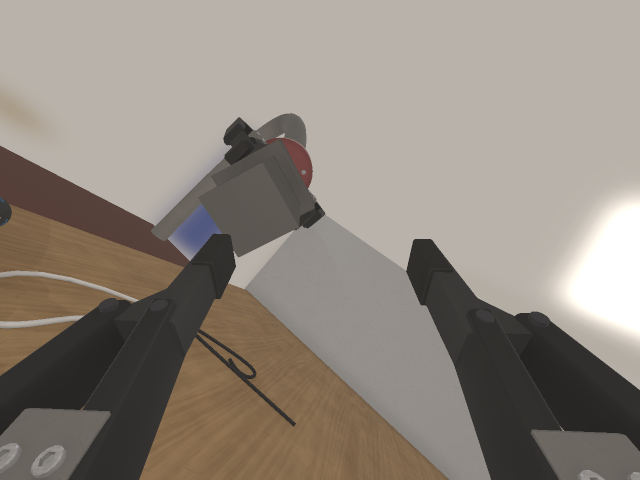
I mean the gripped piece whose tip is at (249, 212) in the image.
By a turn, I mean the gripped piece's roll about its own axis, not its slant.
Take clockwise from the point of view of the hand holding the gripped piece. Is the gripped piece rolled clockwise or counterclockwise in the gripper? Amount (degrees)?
14° counterclockwise
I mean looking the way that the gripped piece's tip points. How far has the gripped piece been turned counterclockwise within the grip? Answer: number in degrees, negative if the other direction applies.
14
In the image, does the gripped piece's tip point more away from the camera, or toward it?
Toward
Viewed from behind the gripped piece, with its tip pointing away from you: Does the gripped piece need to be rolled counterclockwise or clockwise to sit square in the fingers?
Clockwise
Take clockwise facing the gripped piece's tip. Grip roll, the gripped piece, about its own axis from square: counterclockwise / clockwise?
Clockwise
